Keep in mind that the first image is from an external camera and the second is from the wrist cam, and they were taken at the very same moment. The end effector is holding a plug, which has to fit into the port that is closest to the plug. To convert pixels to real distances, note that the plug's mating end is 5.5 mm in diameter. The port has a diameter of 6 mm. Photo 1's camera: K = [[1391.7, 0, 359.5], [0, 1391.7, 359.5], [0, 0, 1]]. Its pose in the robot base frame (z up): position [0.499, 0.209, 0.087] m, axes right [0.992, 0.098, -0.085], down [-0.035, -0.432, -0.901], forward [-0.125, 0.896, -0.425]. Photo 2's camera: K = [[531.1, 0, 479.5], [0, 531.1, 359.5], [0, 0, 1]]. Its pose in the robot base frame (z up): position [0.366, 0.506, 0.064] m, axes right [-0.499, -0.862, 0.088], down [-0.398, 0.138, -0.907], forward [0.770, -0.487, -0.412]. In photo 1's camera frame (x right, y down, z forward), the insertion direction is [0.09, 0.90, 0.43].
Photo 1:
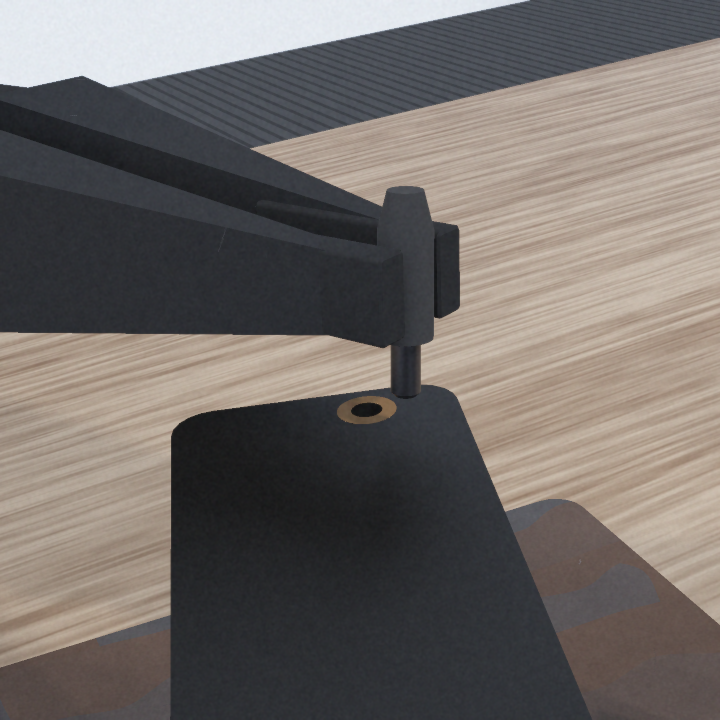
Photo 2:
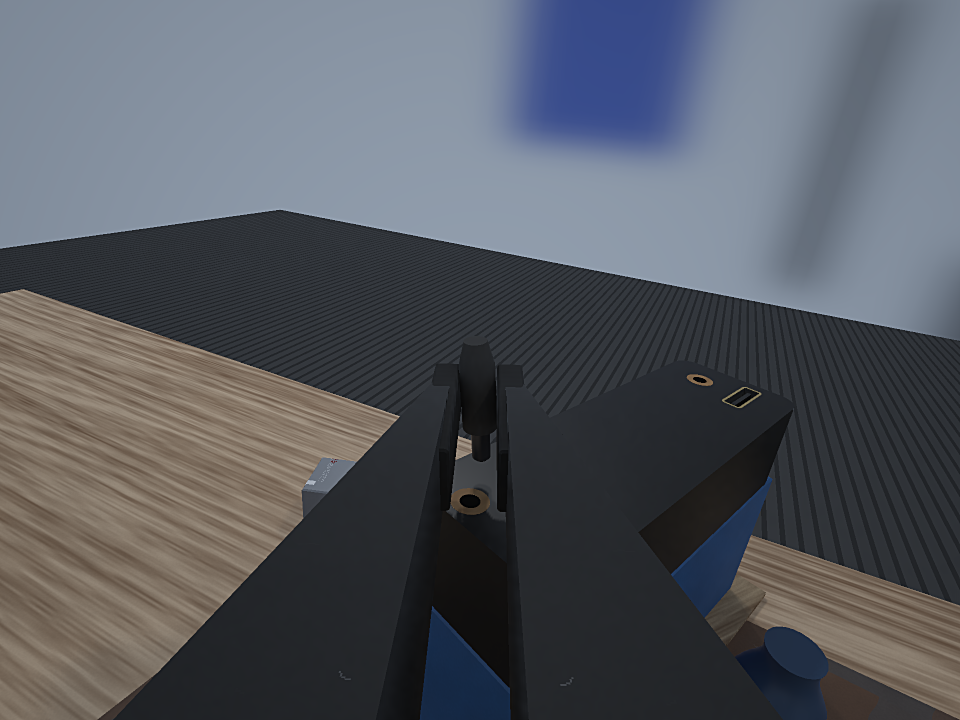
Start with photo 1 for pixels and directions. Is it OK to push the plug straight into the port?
Not yet. Tilt the plug's tail end 4° to the left and 6° nearer to the camera, pivoting on its lower end. Move the plug 0.0075 m to the left and 0.0090 m further from the camera. Then guide it straight in.
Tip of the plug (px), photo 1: (405, 395)
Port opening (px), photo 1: (366, 409)
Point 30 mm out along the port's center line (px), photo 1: (352, 262)
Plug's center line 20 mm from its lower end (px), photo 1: (405, 289)
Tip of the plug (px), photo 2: (481, 458)
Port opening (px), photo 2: (470, 501)
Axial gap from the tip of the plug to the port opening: 0.0069 m
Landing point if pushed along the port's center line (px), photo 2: (479, 477)
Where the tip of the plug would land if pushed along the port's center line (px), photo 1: (408, 428)
